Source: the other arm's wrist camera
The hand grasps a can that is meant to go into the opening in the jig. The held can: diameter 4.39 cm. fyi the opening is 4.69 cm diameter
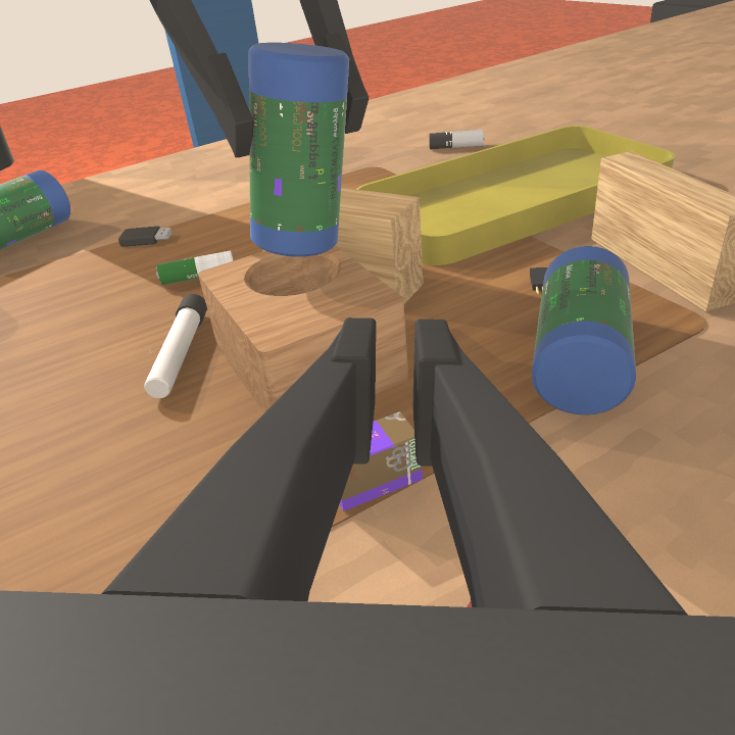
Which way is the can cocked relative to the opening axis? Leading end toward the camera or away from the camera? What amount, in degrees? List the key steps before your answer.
If it were straight, the can would be seen about 66° from end-on
It's seen about 69° from end-on
Its rear end leans 69 - 66 = 3° away from the camera, so its leading end points toward the camera
So: 3° toward

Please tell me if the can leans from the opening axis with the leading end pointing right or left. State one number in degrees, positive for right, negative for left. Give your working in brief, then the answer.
Leading end at (294, 241)
50 mm back along its center line: (297, 140)
If it were straight, that would be at (277, 142)
The difference has a component of 19.8 px right
At about 2.15 px/mm, that's 19.8 / 2.15 = 9.2 mm
Its rear end leans asin(9.2 / 50) = 11° that way, so its leading end points left
So: -11

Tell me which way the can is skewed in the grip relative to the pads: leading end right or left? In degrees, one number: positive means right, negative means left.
-11

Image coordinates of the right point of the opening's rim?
(336, 264)

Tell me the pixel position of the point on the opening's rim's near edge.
(296, 292)

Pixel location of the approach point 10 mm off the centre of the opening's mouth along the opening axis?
(289, 254)

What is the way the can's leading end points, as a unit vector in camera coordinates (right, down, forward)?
[-0.09, 0.84, 0.53]

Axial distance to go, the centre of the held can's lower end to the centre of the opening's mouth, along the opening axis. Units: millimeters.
16.4 mm

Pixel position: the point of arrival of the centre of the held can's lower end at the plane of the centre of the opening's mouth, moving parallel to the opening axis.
(299, 270)

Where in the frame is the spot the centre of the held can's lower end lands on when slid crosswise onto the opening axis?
(287, 242)

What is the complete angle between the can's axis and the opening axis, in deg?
11
